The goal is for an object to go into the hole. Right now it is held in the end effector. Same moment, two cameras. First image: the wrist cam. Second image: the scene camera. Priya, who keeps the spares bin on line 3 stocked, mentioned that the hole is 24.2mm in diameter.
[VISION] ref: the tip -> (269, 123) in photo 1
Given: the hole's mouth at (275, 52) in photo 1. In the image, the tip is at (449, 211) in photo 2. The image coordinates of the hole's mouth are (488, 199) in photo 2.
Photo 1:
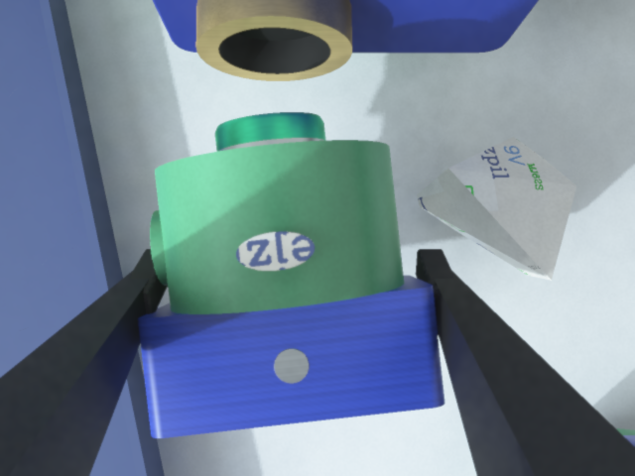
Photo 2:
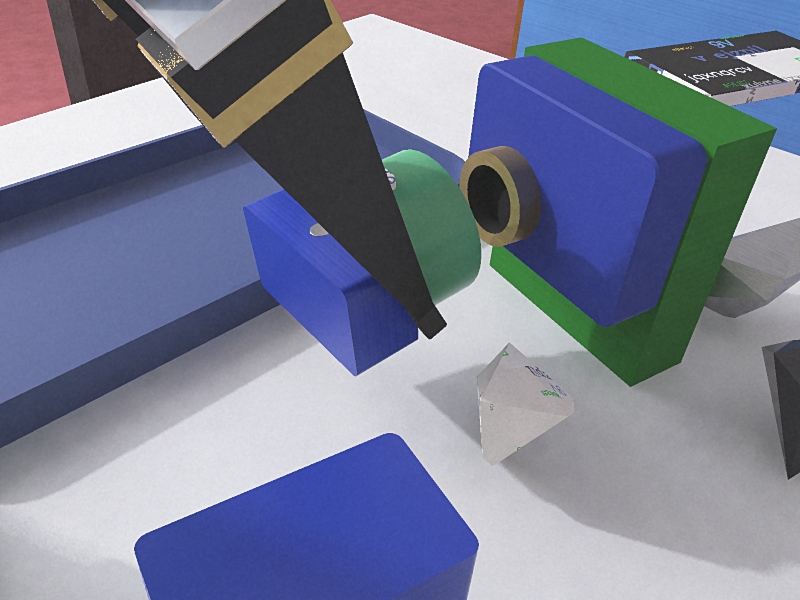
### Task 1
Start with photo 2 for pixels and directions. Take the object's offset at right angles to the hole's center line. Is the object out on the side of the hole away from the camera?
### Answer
Yes
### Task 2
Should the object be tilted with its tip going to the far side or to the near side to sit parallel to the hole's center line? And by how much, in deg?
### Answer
0°
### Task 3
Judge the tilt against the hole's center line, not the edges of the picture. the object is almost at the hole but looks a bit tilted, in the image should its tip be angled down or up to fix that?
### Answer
its tip should be angled down.
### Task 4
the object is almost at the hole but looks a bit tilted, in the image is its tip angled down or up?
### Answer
its tip is angled up.
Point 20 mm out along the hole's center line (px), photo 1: (275, 143)
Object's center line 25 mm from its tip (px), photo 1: (282, 238)
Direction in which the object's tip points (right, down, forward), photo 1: [-0.11, -0.99, -0.02]
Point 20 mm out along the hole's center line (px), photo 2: (440, 213)
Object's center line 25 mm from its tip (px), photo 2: (390, 242)
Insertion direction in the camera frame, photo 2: [0.85, -0.29, 0.44]
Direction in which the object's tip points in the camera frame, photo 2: [0.79, -0.44, 0.43]
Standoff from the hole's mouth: 15.3 mm
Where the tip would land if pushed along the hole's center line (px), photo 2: (485, 201)
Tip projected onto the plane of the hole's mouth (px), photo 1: (269, 55)
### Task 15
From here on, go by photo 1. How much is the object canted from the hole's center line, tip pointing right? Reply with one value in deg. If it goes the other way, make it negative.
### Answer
-6
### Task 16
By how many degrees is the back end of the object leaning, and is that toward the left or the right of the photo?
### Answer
6°, toward the right.
